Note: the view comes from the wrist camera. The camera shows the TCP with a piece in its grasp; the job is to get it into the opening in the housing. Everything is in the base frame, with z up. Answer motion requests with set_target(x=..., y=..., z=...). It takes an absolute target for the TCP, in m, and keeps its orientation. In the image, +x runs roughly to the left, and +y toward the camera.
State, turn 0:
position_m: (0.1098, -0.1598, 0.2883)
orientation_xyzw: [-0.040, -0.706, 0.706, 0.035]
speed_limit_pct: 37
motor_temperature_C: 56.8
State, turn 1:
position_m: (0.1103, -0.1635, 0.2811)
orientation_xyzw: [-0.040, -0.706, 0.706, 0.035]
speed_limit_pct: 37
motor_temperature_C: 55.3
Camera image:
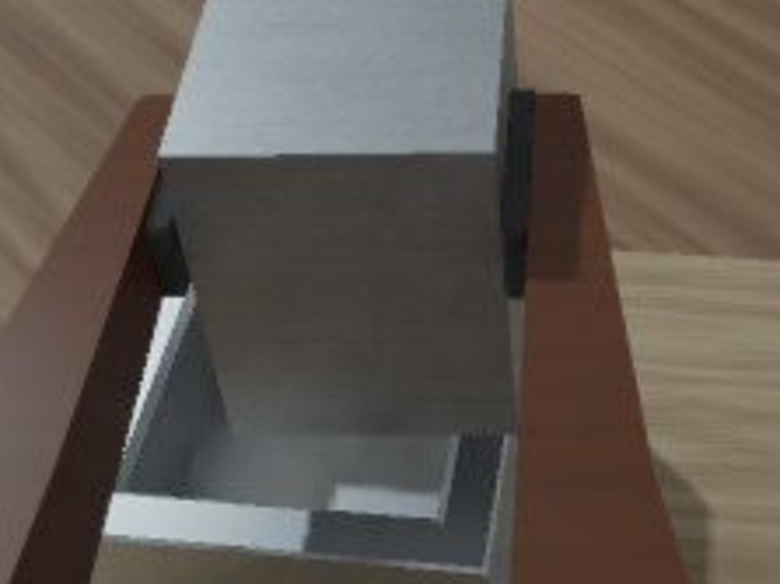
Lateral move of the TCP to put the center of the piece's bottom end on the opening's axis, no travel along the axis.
set_target(x=0.1189, y=-0.1639, z=0.2811)
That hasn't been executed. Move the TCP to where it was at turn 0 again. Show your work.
Now at (0.1103, -0.1635, 0.2811)
Move by (-0.0005, 0.0037, 0.0072)
x: 0.1103 - 0.0005 = 0.1098
y: -0.1635 + 0.0037 = -0.1598
z: 0.2811 + 0.0072 = 0.2883
So: set_target(x=0.1098, y=-0.1598, z=0.2883)
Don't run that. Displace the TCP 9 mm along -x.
set_target(x=0.1013, y=-0.1635, z=0.2811)
